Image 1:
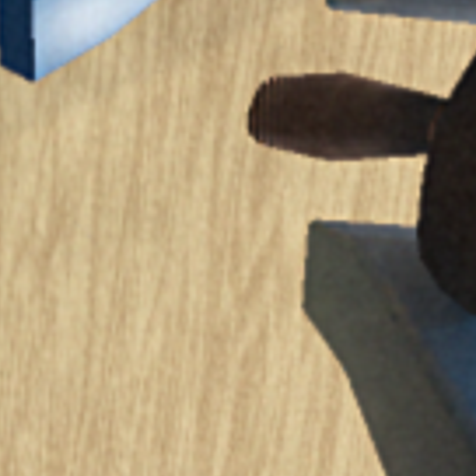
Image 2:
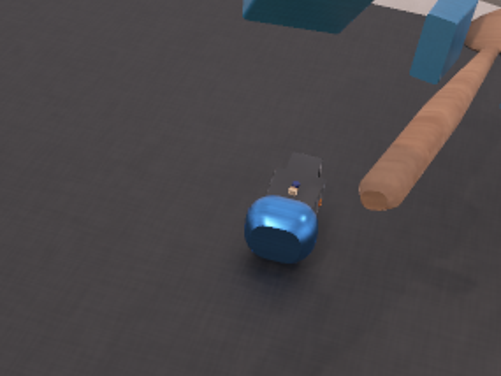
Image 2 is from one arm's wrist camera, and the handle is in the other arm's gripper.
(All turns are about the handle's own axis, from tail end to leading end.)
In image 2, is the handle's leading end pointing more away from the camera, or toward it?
toward

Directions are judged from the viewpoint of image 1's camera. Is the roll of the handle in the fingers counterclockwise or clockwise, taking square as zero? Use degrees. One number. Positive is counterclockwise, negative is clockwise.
-17.9
